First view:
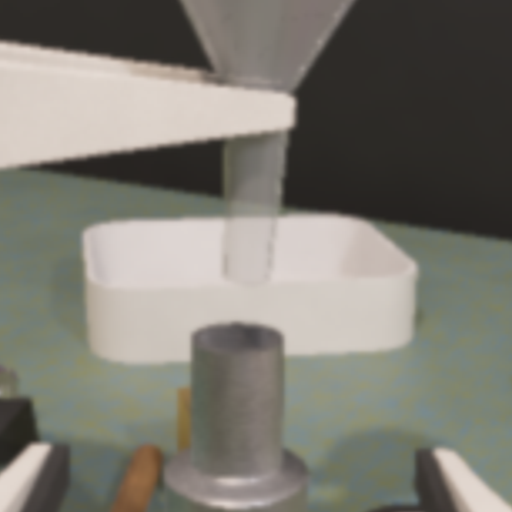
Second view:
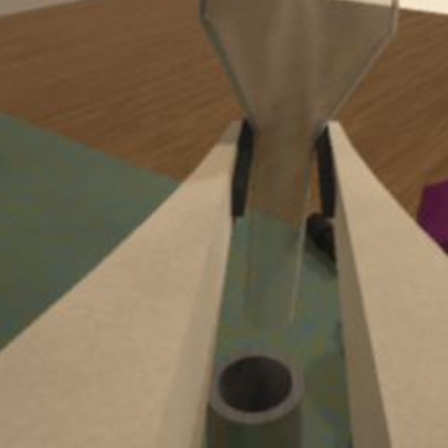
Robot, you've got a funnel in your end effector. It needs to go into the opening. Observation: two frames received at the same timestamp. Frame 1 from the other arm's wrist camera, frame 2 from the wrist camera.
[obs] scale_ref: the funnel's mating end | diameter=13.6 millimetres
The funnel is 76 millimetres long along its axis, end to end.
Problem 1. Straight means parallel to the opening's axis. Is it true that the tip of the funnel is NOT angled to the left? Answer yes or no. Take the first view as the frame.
no
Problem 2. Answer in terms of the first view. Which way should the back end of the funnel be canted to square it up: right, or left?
It should be canted left.
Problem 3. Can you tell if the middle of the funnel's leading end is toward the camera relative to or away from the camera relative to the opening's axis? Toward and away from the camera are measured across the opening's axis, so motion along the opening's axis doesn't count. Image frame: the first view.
toward
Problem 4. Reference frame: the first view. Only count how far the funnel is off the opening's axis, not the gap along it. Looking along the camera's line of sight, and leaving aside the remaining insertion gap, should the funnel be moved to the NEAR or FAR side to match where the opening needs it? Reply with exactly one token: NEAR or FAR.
FAR
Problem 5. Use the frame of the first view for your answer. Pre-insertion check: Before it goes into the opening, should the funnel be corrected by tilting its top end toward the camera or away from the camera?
Its top end should be tilted 5° away from the camera.
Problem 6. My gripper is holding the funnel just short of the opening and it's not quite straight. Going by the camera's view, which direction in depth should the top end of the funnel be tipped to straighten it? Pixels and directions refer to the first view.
Away from the camera
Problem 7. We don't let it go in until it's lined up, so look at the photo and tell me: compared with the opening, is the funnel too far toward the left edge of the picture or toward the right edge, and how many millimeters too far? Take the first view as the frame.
Toward the right edge, 2.0 mm
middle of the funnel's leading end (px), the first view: (246, 276)
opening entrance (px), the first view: (237, 337)
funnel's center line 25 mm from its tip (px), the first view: (253, 168)
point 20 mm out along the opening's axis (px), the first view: (238, 252)
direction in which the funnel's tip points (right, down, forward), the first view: [-0.06, 0.94, 0.33]
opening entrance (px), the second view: (254, 382)
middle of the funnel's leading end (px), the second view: (267, 314)
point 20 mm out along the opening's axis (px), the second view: (253, 301)
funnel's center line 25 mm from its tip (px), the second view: (278, 207)
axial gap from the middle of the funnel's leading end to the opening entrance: 15.3 mm
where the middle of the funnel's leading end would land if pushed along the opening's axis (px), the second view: (268, 376)
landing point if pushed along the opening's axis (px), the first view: (246, 341)
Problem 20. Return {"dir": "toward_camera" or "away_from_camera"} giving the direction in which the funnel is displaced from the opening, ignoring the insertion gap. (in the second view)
{"dir": "away_from_camera"}
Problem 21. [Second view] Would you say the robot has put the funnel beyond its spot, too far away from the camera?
Yes
